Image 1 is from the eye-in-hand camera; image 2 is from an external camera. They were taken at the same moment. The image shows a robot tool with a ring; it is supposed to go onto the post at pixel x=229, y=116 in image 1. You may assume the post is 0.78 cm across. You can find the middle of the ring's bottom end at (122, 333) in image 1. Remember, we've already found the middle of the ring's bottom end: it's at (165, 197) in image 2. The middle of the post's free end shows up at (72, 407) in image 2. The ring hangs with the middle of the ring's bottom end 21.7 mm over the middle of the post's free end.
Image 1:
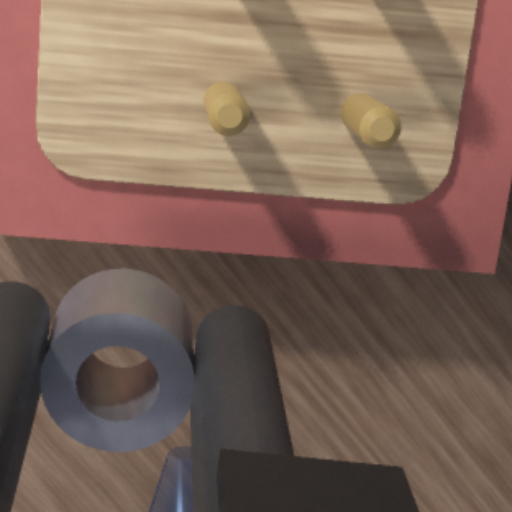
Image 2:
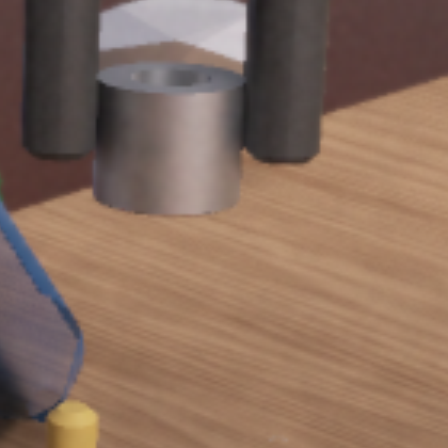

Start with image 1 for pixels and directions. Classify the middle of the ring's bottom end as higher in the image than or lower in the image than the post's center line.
lower
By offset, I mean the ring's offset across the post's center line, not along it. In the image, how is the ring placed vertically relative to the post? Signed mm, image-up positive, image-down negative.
-34 mm
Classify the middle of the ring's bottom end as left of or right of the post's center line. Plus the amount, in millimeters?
left, 19 mm
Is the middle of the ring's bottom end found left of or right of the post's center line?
left
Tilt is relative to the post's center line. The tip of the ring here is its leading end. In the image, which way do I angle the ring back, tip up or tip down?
Tip down
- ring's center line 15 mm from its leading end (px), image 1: (119, 370)
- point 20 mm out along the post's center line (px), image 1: (237, 132)
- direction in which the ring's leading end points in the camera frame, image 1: [-0.02, -0.37, 0.93]
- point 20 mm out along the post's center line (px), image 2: (77, 285)
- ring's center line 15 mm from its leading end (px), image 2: (169, 107)
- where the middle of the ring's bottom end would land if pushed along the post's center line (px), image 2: (159, 320)
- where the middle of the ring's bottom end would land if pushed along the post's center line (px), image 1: (126, 296)
